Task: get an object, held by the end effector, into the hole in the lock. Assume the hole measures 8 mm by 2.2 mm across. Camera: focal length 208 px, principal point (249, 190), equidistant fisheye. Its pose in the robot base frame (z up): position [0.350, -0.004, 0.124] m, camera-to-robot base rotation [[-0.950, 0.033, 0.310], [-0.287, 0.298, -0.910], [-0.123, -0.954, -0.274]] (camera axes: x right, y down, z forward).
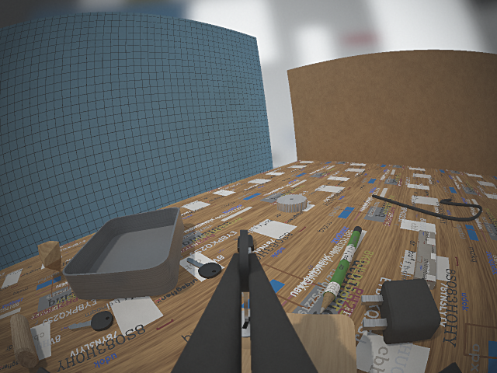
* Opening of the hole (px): (246, 322)
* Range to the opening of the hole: 10.6 cm
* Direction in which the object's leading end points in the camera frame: [0.01, 0.95, 0.32]
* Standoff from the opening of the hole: 1.3 mm
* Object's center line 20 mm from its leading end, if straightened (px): (240, 291)
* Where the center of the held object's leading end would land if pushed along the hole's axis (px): (246, 321)

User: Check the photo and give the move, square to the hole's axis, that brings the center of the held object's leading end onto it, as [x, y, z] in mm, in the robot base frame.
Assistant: [0.0, 0.7, 0.0]

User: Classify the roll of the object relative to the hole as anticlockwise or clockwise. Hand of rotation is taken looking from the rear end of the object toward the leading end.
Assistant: Anticlockwise

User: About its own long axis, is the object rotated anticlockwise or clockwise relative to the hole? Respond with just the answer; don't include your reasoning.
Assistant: Anticlockwise

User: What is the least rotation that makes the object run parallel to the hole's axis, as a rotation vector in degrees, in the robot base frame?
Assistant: [0, 7, 0]

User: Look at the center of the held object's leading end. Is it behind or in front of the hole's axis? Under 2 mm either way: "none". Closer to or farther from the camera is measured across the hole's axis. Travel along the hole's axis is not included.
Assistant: none

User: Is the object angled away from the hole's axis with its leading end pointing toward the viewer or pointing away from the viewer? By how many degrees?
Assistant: 3 deg away

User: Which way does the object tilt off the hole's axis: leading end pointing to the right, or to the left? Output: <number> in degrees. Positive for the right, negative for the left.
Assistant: -6

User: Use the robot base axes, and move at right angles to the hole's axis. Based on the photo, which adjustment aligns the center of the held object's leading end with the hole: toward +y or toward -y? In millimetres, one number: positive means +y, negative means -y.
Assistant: 0.7
